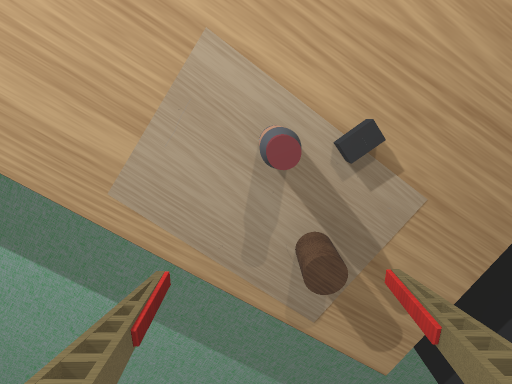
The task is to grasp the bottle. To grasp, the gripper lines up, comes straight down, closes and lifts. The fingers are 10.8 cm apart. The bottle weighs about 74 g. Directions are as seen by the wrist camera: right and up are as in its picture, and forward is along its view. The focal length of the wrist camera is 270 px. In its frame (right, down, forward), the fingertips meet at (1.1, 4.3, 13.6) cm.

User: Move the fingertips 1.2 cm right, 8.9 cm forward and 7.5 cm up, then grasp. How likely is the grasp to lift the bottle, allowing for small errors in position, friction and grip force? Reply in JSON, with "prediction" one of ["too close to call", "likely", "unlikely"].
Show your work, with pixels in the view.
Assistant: Open fingertips: (218, 154) and (348, 152)
Their height above the table: 9.6 cm
Way in: clear.
The fingers overlap it by 0.8 cm from their tips.
Width at the pads: 2.7 cm
Once gripped, the pads press on it head-on.
Weight: about 74 g
Center of mass: (278, 145), 0.1 cm horizontally from the middle of where it's gripped
The pads can hold that.
Answer: {"prediction": "likely"}
